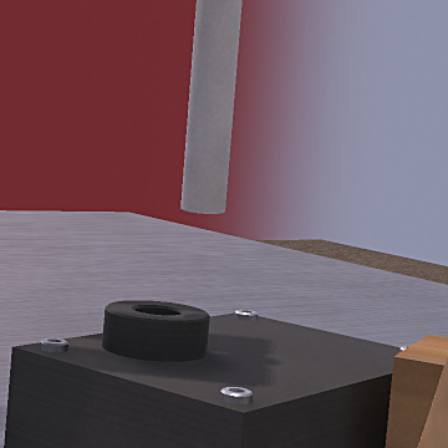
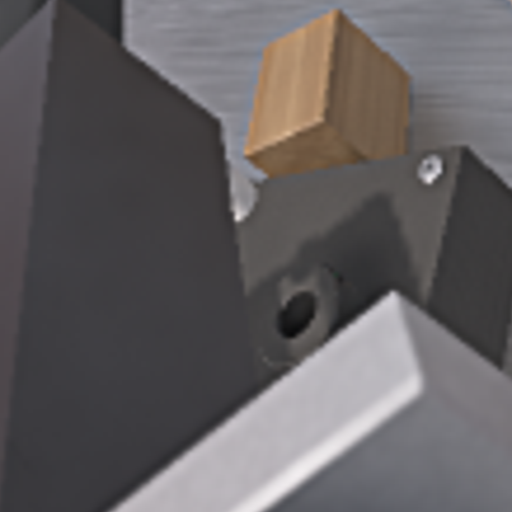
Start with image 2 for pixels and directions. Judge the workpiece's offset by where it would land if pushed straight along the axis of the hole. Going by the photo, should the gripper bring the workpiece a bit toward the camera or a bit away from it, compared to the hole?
A bit toward the camera, 3.5 mm.
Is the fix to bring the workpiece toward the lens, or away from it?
Toward the lens, 3.5 mm.
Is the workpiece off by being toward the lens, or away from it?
Away from the lens, 3.5 mm.
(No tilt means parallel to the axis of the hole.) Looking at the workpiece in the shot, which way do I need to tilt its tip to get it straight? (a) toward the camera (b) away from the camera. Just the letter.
a
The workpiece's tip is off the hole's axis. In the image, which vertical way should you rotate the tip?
Up
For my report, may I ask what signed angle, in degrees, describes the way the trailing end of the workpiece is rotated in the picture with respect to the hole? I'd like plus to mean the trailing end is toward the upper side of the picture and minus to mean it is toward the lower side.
+4°
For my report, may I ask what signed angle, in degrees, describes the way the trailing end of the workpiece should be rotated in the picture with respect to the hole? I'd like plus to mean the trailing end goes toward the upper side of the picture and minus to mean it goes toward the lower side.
-4°
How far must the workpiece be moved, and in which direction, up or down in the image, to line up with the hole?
9.0 mm down
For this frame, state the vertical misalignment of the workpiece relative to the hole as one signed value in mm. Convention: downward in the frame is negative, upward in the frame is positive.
+9.0 mm
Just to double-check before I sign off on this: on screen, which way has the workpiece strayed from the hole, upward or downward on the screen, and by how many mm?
Upward, 9.0 mm
